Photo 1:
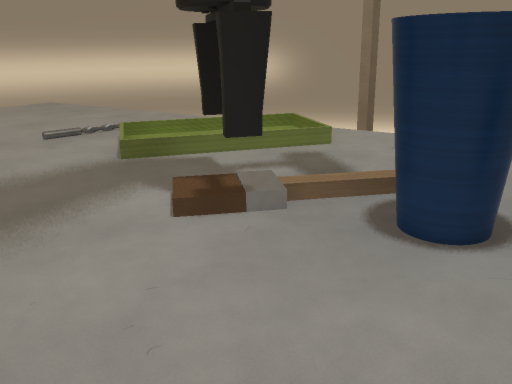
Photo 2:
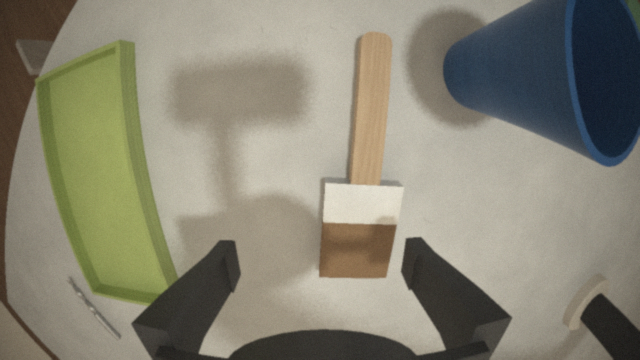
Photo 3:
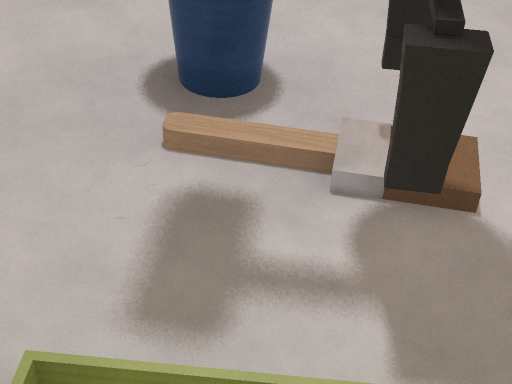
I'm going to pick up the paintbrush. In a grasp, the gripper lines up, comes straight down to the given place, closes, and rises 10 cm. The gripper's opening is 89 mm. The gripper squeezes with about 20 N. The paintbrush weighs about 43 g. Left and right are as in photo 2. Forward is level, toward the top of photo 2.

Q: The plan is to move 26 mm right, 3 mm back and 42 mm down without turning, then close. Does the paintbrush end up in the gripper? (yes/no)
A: yes

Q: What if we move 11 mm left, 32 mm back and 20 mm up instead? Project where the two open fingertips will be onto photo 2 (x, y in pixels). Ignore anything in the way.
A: (220, 323) and (384, 325)
